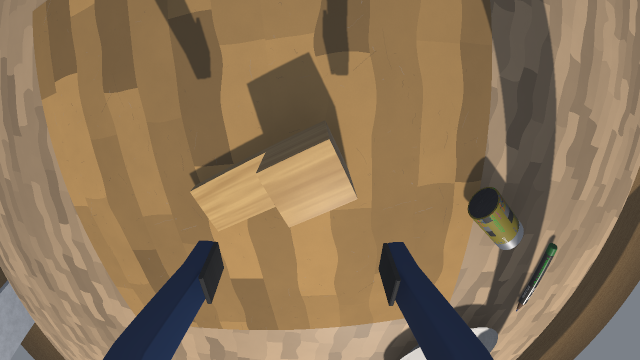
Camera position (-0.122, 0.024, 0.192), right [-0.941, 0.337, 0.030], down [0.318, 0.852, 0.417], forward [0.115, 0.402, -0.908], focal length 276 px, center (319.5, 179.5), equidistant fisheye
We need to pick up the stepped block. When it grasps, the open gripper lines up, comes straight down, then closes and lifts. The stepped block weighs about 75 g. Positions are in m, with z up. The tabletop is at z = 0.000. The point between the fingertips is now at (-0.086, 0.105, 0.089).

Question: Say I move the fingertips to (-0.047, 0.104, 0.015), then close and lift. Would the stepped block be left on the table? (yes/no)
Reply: yes

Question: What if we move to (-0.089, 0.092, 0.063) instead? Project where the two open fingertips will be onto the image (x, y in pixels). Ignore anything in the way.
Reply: (226, 206) and (369, 207)

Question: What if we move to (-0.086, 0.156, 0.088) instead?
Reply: (266, 313) and (396, 310)

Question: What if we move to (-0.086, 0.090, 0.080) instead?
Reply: (211, 220) and (369, 222)

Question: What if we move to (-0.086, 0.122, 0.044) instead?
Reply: (252, 230) and (371, 230)

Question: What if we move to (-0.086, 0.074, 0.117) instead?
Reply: (163, 240) and (378, 246)

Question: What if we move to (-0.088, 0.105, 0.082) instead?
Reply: (227, 244) and (380, 245)

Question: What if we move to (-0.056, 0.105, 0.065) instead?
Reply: (192, 239) and (321, 243)
